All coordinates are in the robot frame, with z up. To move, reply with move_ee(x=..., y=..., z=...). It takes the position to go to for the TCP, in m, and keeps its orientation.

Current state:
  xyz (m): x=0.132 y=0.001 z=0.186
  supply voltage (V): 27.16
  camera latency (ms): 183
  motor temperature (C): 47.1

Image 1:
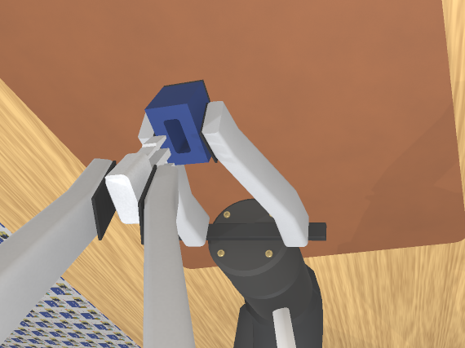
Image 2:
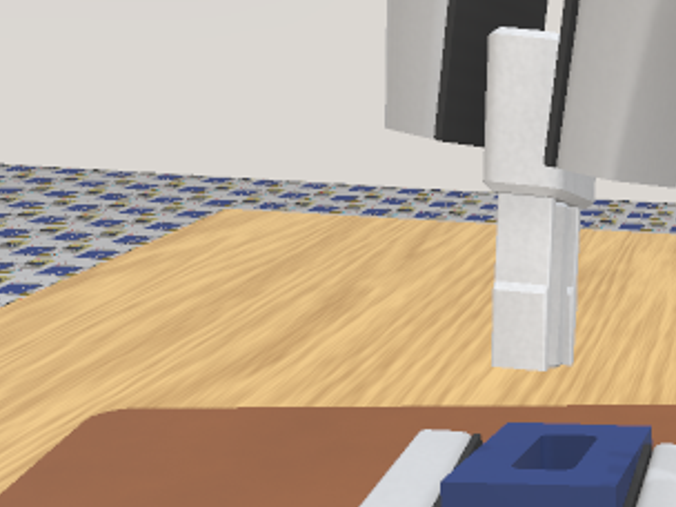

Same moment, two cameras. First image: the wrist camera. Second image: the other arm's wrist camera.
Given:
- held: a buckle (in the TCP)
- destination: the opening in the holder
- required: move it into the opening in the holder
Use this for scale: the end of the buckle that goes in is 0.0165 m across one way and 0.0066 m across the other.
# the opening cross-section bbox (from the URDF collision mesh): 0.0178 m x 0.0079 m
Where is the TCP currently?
x=0.132 y=0.001 z=0.186
